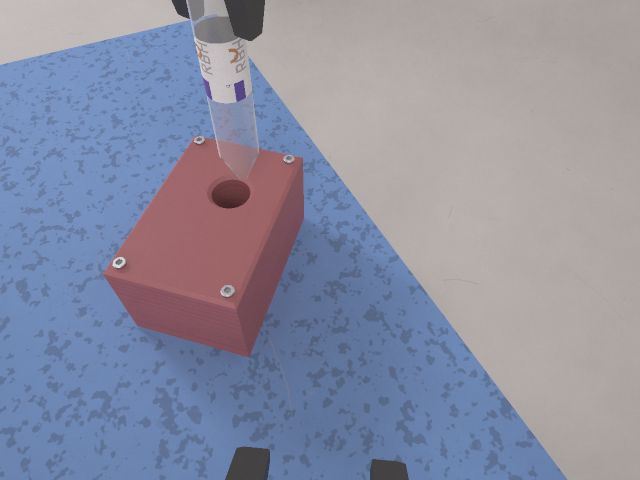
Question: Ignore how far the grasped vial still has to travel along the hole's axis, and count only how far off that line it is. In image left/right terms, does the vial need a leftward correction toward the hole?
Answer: Yes

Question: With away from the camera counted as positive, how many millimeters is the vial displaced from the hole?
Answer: -3.5 mm

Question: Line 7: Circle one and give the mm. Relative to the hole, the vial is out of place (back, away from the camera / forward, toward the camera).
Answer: Forward, toward the camera, 3.5 mm

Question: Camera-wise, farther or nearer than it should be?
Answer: Nearer
